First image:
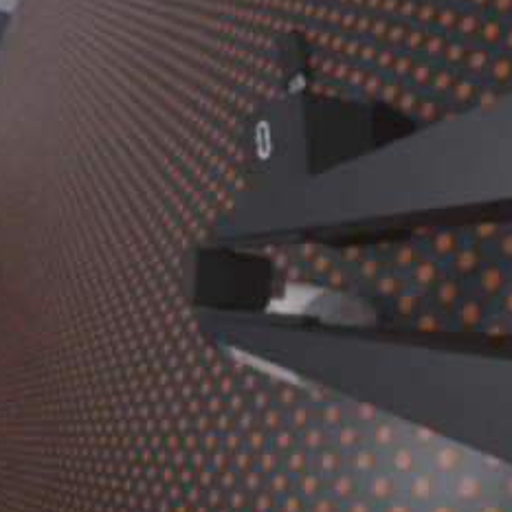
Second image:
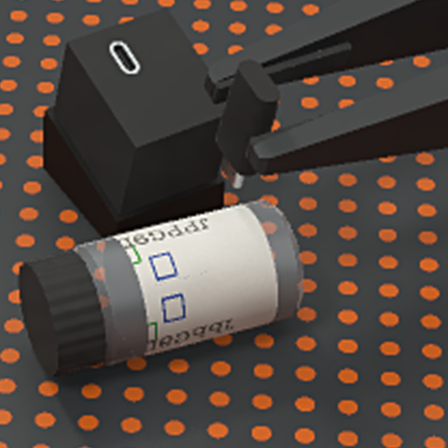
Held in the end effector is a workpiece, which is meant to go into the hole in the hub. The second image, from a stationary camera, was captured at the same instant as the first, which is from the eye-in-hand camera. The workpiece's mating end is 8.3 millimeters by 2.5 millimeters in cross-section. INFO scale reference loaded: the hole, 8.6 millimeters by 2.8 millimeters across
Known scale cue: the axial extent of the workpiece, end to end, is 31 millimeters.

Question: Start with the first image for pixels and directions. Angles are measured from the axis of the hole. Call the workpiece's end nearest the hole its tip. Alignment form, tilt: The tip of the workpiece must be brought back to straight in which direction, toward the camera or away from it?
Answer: The tip must be brought back 4° toward the camera.
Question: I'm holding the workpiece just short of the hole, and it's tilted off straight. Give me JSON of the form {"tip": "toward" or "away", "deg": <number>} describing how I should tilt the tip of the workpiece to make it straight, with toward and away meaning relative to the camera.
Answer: {"tip": "toward", "deg": 4}
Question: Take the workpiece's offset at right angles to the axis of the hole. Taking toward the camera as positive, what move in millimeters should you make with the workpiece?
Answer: -14 mm
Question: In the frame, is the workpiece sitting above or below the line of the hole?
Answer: Below
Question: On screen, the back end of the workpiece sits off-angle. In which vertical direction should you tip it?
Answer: Down
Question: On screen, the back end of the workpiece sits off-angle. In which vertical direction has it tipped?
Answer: Up
